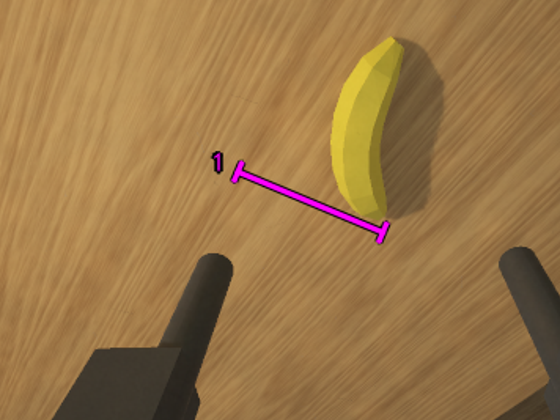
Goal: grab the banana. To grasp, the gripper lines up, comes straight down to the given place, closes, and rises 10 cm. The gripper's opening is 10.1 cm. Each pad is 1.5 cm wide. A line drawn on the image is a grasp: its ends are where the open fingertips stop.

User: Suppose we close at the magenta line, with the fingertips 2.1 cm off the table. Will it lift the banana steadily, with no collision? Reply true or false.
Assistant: false
